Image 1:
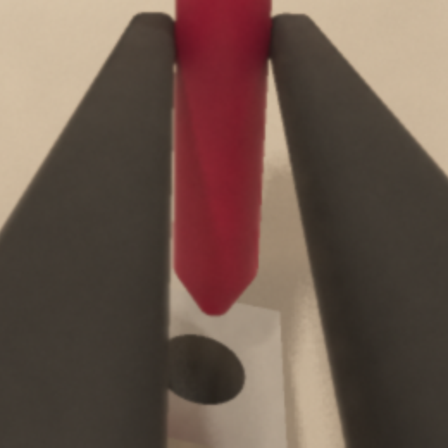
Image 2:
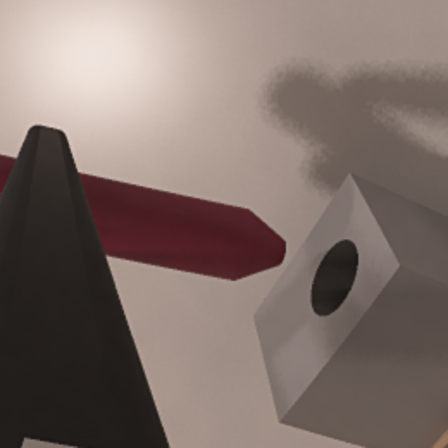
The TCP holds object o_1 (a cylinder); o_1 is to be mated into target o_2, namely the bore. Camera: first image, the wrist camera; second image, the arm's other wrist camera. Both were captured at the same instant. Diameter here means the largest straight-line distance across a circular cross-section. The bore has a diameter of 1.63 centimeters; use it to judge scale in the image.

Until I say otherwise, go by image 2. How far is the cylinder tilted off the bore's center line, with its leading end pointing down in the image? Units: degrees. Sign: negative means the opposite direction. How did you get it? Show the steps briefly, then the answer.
Leading end at (280, 252)
30 mm back along its center line: (134, 223)
If it were straight, that would be at (145, 197)
The difference has a component of 28.2 px down in the image
At about 5.32 px/mm, that's 28.2 / 5.32 = 5.3 mm
Its back end leans asin(5.3 / 30) = 10° that way, so its leading end points up in the image
=> -10

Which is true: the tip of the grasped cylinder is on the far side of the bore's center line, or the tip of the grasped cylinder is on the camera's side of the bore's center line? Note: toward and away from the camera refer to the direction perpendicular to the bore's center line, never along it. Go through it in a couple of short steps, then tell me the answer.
Image 2: leading end at (280, 252), bore at (333, 277)
Image 1: leading end at (214, 305), bore at (200, 368)
Let g be the gap along the axis, d the offset away from image 2's camera, and s the offset downward in image 2
s ≈ -0.8 mm
In image 2 it looks 11.6 mm out along the axis: 0.87 g + 0.49 d = 11.6
In image 1 it looks -0.5 mm across the axis (right is positive): -0.57 d - 0.82 s = -0.5
Solving: g = 12.2 mm, d = 2.0 mm
=> far side

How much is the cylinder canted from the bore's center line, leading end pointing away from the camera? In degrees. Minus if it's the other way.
-4
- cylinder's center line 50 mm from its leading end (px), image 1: (222, 41)
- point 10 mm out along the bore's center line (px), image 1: (212, 324)
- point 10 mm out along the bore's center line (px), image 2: (292, 261)
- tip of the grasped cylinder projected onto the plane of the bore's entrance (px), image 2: (330, 272)
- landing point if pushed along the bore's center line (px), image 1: (199, 358)

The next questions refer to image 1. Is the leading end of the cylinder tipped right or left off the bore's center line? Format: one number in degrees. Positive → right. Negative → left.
11

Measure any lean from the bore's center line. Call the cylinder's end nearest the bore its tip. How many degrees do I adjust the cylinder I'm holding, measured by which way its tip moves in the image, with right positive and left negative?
-11°
